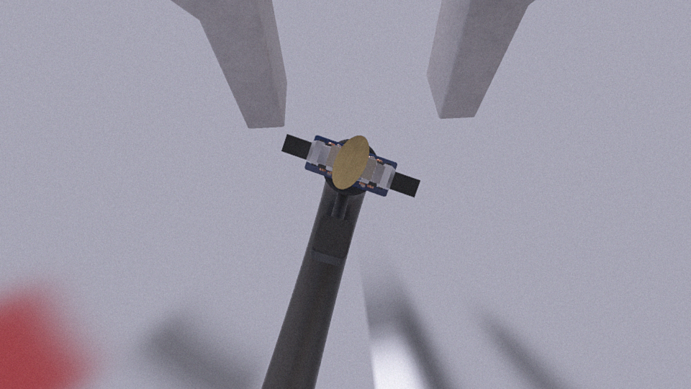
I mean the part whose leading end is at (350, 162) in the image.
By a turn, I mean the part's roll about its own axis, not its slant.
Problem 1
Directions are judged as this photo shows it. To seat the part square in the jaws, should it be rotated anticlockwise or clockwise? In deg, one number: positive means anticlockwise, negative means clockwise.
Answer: 6.5
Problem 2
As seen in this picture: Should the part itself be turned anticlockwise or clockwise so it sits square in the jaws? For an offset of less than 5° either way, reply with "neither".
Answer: anticlockwise
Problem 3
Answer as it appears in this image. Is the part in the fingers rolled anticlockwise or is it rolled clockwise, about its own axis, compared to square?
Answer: clockwise
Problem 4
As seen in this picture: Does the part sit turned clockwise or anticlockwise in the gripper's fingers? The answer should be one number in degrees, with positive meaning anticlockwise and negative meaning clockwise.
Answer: -6.5
